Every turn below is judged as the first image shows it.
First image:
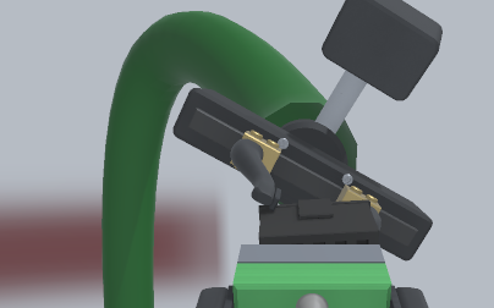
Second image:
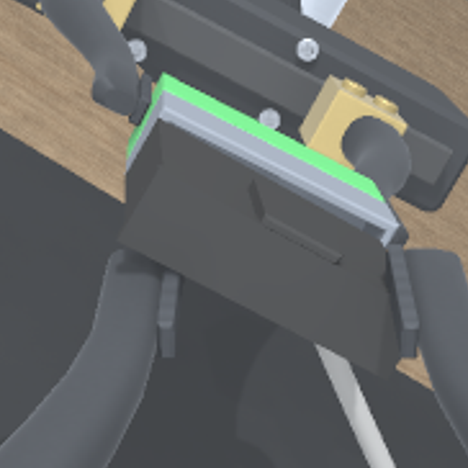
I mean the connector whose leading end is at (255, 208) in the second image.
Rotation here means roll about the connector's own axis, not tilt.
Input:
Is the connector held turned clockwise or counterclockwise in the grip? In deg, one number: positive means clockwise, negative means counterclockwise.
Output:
-31
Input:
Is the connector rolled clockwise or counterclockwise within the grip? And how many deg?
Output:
Counterclockwise, 31°
